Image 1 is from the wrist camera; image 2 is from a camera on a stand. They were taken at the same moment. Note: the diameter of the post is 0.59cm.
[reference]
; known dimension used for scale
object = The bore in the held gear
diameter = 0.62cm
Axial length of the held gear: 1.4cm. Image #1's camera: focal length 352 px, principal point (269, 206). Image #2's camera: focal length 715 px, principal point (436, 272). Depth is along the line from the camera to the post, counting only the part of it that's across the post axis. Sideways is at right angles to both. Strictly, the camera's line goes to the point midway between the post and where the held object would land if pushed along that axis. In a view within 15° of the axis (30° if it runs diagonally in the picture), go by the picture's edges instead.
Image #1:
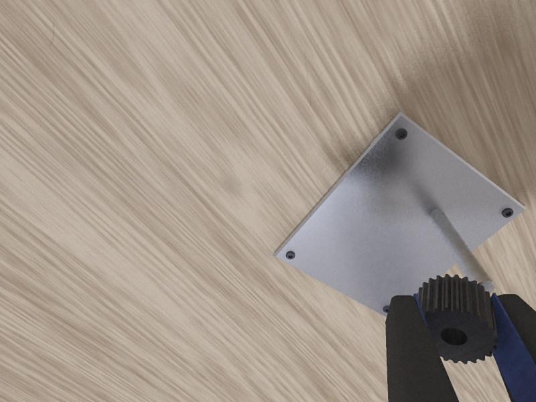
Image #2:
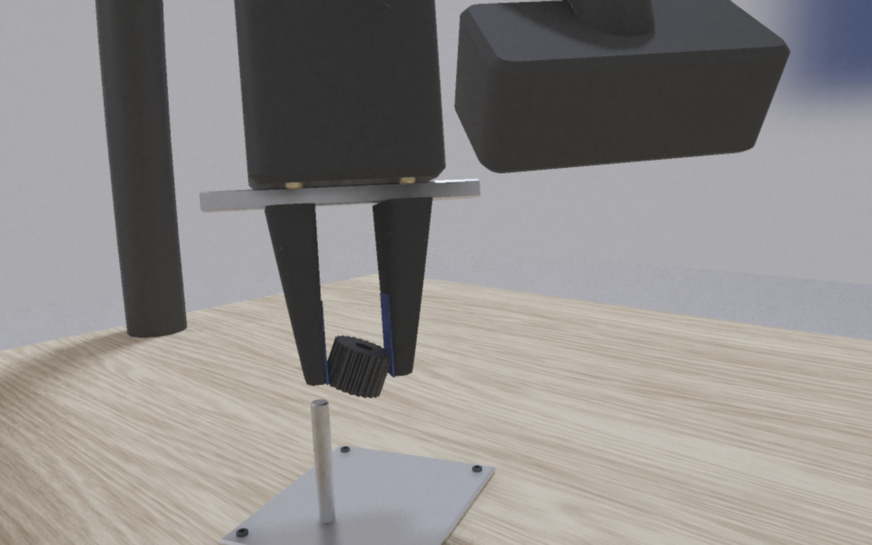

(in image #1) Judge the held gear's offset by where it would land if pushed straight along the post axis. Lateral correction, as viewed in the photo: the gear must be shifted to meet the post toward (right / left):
Right
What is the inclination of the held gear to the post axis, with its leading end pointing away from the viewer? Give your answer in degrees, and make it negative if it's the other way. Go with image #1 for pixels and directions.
13
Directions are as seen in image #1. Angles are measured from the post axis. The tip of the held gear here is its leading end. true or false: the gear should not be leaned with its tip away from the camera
true
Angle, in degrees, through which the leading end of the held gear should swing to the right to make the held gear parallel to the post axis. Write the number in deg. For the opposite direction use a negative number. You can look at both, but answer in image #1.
-17
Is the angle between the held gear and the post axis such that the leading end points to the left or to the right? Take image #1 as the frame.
right
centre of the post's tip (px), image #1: (485, 289)
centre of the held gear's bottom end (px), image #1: (453, 301)
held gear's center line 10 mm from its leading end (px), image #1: (453, 326)
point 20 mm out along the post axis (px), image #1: (523, 346)
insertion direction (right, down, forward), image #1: [0.04, -0.52, 0.85]
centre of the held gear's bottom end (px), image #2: (351, 385)
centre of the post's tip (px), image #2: (319, 401)
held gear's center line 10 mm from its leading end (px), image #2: (360, 357)
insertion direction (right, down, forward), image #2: [0.04, 0.98, 0.18]
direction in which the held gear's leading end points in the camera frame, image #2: [-0.33, 0.94, 0.10]
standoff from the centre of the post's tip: 3.8 mm
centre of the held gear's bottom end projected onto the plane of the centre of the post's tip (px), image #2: (351, 396)
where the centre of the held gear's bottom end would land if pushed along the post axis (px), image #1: (448, 291)
